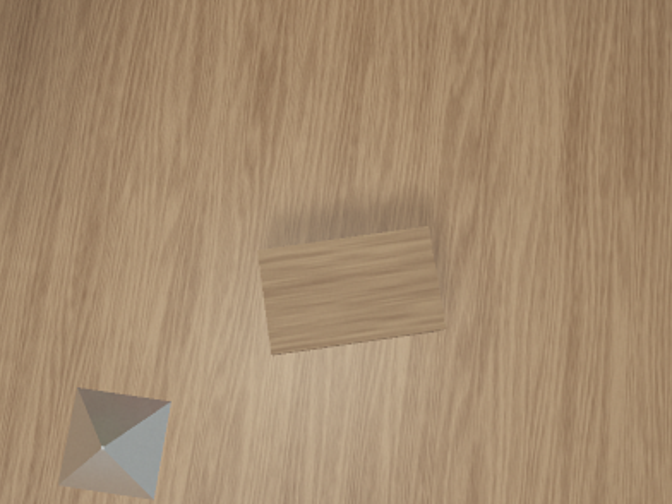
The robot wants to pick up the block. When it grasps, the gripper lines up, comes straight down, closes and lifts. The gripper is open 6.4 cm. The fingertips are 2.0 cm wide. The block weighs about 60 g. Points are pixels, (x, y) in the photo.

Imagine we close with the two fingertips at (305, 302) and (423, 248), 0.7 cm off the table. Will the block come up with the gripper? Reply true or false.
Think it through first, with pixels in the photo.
Way in: a finger hits the block at (431, 246).
Answer: false
